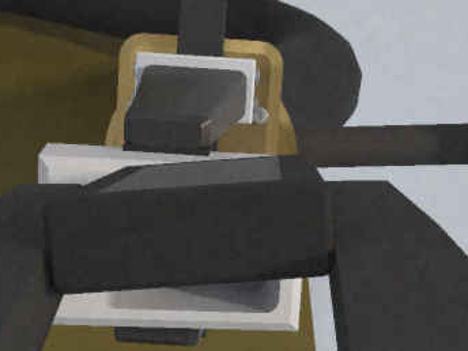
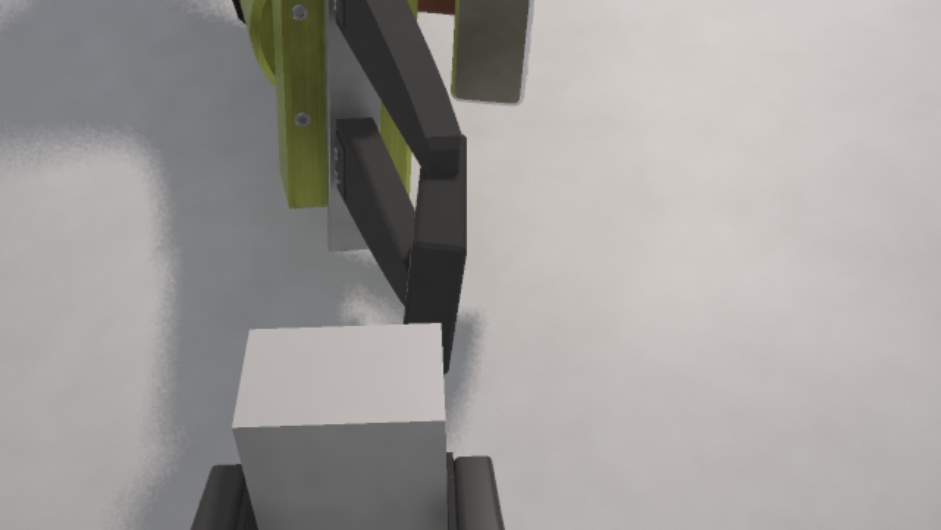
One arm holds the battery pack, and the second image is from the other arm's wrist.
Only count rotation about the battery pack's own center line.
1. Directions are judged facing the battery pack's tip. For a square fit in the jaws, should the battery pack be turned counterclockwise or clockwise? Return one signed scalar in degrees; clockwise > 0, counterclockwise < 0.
-3
